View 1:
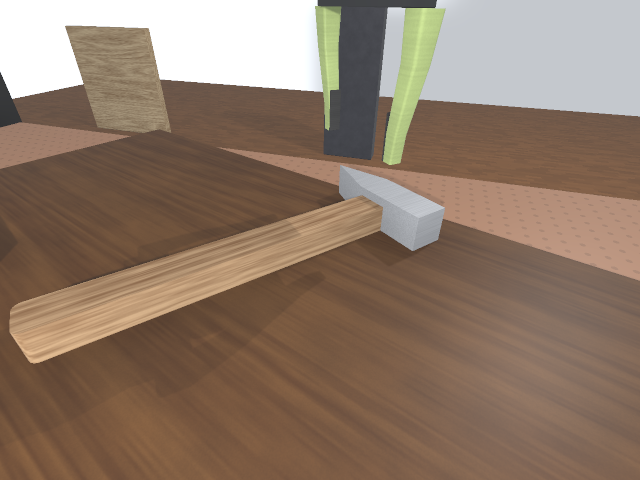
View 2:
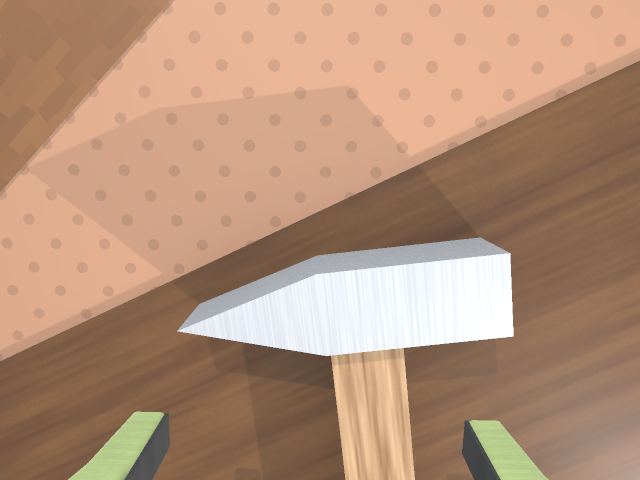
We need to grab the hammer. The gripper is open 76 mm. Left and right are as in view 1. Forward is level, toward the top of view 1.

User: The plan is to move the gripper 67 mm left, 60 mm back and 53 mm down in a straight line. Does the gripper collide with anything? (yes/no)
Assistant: no
